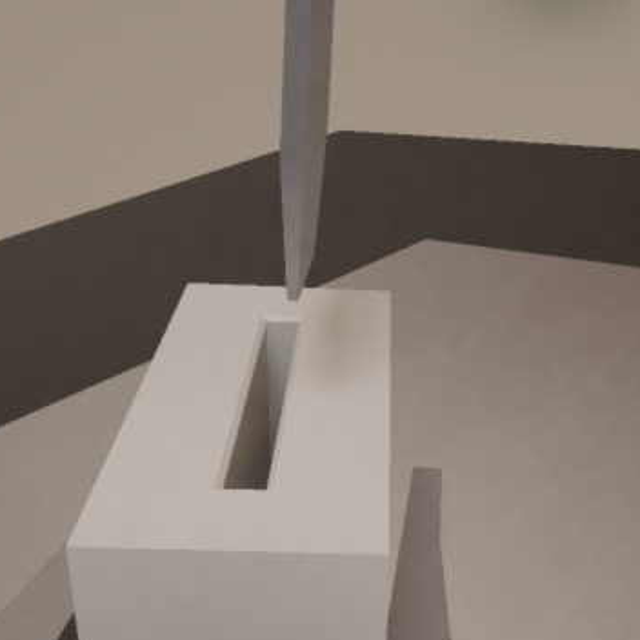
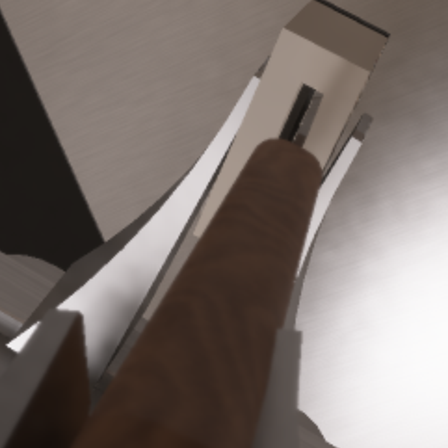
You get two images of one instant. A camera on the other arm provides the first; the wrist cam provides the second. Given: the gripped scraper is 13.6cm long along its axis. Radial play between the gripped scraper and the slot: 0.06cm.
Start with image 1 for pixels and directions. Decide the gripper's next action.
Swing the gripped scraper's tail end 3.3 deg to the left and 7.1 deg nearer to the camera, pivoting on its tip. Shift the gripped scraper 2 mm to the left and 3 mm nearer to the camera. Then slide it straight in.
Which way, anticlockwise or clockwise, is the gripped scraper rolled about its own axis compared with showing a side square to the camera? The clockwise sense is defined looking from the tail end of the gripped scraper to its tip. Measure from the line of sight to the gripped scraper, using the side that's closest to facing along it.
clockwise
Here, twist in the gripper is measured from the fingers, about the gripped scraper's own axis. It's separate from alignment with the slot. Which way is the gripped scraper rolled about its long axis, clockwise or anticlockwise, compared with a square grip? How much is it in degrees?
clockwise, 21.4 deg
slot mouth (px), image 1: (266, 388)
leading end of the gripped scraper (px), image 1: (301, 275)
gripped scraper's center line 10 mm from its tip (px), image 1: (309, 99)
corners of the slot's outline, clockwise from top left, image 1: (266, 316), (299, 317), (266, 486), (221, 485)
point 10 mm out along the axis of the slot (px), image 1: (261, 225)
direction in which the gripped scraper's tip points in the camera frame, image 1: [-0.09, 0.91, 0.40]
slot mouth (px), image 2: (277, 156)
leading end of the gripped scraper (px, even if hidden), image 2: (289, 156)
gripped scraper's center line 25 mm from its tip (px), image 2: (275, 188)
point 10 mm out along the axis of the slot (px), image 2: (265, 173)
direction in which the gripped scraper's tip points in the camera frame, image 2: [0.05, -0.37, 0.93]
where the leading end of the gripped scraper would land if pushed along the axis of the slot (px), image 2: (296, 146)
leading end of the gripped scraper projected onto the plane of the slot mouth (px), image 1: (302, 371)
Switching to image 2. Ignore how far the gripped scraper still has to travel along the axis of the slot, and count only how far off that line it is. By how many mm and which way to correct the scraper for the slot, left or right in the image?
3 mm left
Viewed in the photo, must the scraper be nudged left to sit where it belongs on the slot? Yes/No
Yes
